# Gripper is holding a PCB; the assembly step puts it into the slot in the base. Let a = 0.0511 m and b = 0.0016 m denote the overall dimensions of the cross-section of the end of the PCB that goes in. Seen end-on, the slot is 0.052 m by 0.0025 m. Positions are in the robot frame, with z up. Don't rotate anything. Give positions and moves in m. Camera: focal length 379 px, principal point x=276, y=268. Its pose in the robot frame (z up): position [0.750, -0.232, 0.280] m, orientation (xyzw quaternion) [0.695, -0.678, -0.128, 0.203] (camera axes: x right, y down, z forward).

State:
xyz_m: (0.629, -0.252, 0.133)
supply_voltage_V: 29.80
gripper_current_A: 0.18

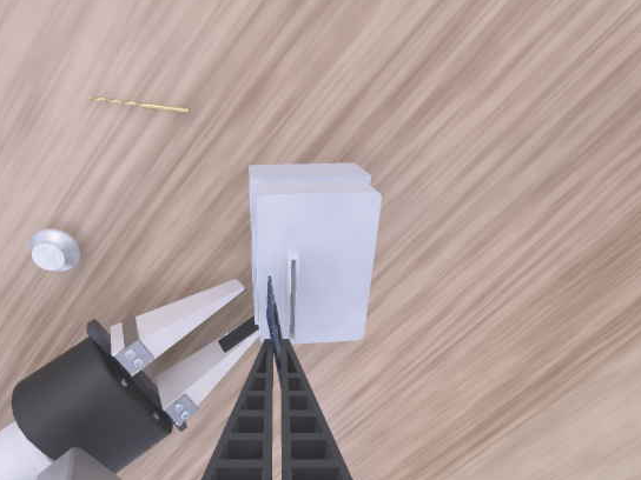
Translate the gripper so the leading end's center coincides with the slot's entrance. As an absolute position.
(0.637, -0.261, 0.132)
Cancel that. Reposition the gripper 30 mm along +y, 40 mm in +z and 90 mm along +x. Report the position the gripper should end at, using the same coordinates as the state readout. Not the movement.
(0.719, -0.222, 0.173)
